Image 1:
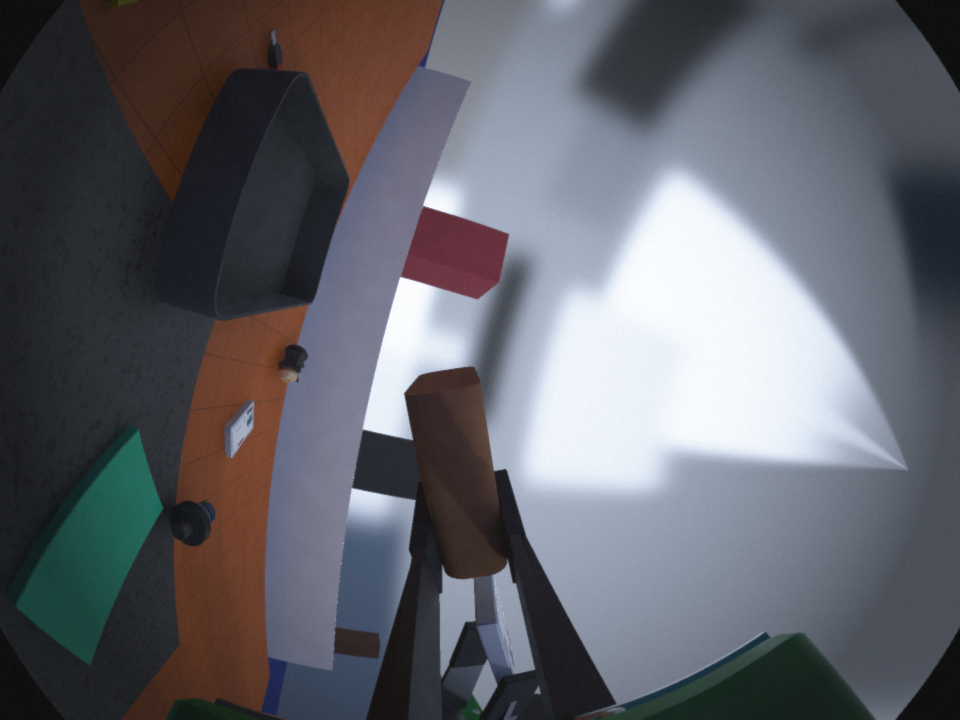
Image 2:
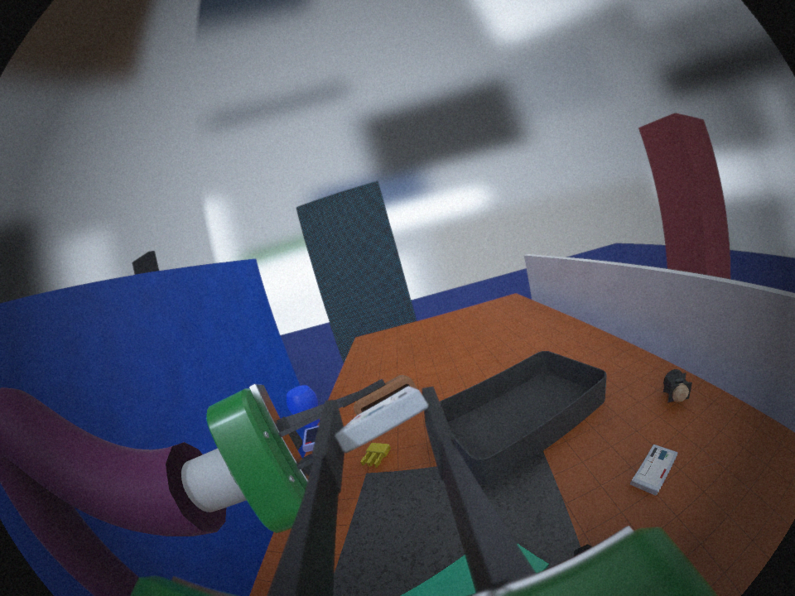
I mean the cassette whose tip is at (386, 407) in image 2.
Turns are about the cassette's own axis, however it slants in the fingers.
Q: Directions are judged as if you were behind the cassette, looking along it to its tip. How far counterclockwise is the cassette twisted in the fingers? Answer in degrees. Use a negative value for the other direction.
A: 22.5
